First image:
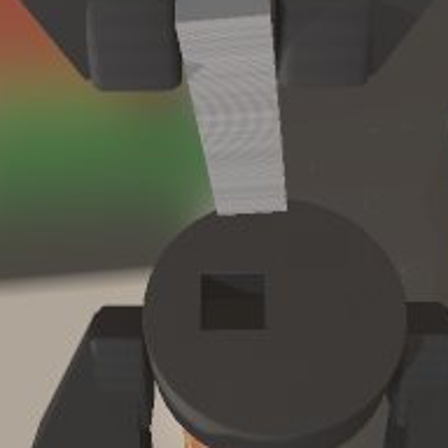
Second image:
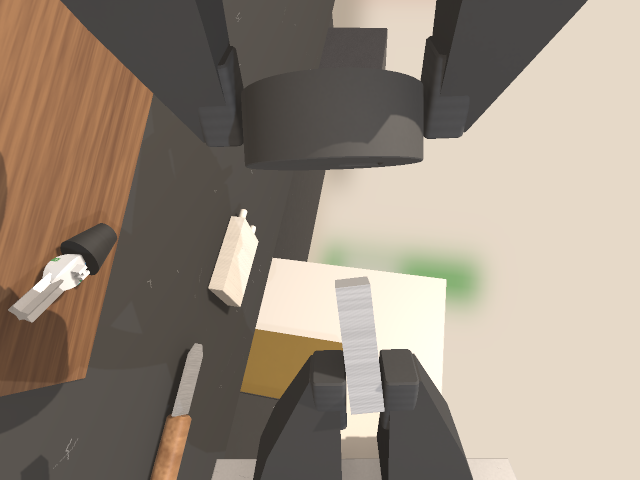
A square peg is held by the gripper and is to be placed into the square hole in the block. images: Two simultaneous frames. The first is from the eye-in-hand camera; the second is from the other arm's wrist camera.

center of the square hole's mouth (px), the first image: (232, 300)
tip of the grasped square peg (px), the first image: (251, 183)
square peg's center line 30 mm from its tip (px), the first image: (227, 17)
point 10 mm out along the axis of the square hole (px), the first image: (232, 271)
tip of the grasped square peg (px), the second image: (351, 281)
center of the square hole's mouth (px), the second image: (360, 164)
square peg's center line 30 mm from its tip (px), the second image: (364, 388)
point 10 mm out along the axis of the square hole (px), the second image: (360, 205)
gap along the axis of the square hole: 30.2 mm
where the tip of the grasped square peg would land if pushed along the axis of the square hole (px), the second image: (349, 165)
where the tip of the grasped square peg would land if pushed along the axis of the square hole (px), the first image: (248, 288)
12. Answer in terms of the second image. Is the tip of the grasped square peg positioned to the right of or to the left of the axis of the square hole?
left
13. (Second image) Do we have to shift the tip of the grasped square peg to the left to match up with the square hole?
no
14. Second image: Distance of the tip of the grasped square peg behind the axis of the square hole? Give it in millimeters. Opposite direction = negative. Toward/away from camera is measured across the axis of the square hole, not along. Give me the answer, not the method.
2.0
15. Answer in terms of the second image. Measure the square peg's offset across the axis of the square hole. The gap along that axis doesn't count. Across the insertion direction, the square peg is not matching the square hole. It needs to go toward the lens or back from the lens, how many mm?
Toward the lens, 2.0 mm.
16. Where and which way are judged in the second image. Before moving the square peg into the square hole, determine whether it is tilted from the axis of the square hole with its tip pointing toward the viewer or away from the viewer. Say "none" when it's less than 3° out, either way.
none
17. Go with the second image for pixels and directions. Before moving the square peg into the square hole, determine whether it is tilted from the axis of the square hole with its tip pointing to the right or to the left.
left
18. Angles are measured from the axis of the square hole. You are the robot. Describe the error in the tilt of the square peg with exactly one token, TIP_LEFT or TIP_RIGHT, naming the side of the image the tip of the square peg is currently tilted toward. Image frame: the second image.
TIP_LEFT
